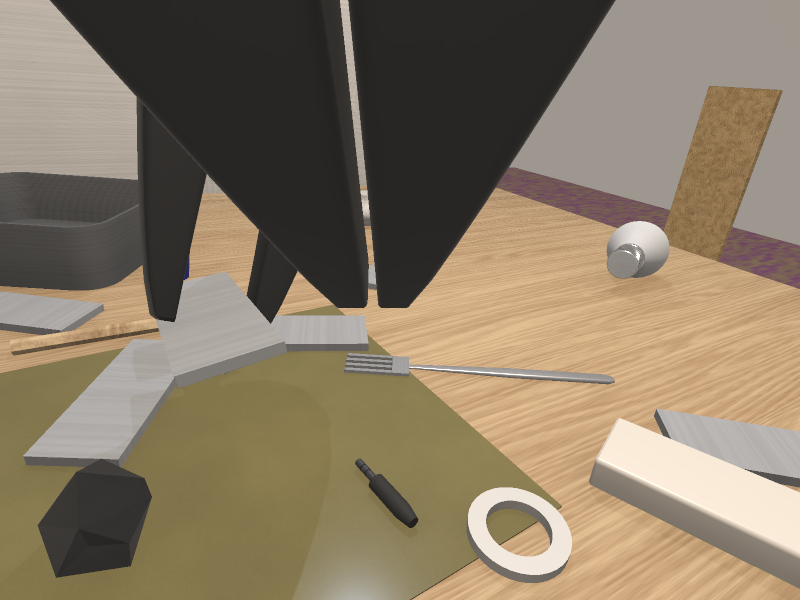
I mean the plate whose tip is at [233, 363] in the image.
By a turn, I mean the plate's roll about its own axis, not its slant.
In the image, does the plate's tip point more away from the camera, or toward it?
Toward

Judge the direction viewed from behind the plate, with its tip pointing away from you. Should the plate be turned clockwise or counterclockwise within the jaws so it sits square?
Counterclockwise
